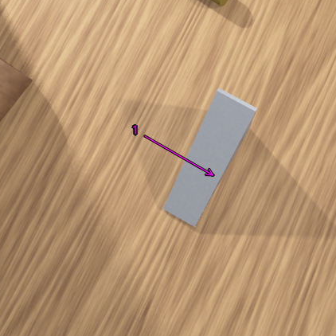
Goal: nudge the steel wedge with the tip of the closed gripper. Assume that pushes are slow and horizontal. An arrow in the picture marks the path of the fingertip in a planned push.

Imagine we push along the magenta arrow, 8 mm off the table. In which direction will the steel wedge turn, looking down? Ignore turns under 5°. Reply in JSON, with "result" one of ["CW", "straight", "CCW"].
{"result": "CCW"}
